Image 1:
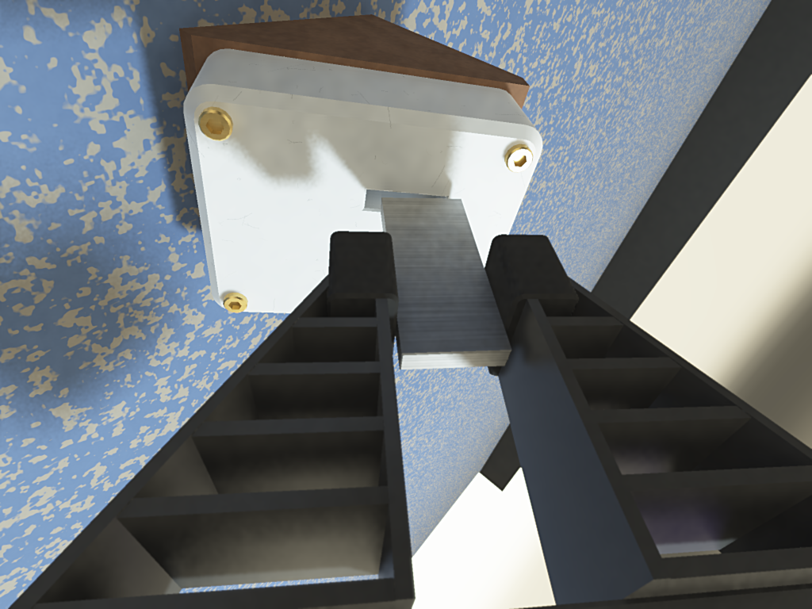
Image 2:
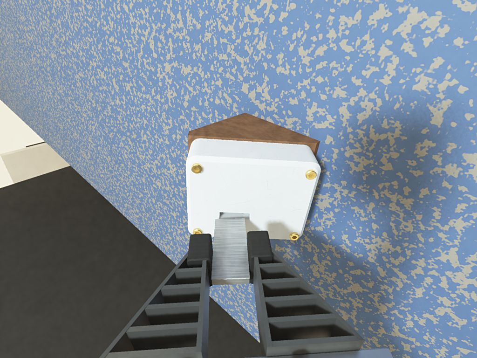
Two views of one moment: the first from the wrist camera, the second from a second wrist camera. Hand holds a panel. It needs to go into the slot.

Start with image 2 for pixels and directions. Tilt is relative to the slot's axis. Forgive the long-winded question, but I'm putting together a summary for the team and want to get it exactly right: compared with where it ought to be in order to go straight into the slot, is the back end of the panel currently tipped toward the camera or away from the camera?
Toward

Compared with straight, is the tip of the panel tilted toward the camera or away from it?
The tip is tilted 2° away from the camera.
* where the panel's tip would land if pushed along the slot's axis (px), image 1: (418, 198)

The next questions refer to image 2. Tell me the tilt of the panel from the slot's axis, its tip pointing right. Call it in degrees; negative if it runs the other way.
-1

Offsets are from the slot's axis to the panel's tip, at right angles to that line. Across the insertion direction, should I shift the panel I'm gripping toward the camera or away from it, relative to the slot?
I should shift it toward the camera.

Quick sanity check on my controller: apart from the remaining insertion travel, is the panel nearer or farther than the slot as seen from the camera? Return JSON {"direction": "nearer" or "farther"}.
{"direction": "farther"}
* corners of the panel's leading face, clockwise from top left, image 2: (215, 218), (244, 217), (244, 223), (215, 224)
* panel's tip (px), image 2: (230, 221)
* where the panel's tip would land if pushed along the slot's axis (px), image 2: (230, 217)
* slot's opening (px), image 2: (234, 216)
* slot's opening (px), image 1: (405, 203)
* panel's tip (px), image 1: (420, 205)
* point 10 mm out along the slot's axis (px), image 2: (235, 229)
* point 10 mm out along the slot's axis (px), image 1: (412, 232)
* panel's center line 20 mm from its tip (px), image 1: (436, 274)

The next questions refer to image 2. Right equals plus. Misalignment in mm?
-2.7 mm

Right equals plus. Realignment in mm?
2.7 mm
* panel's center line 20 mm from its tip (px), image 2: (230, 249)

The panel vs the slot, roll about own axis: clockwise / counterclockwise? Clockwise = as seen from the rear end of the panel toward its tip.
counterclockwise

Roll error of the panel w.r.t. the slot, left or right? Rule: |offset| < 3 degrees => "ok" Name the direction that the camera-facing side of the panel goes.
left
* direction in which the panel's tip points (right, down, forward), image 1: [-0.11, -0.73, 0.68]
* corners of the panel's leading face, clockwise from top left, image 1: (381, 196), (461, 198), (457, 213), (380, 212)
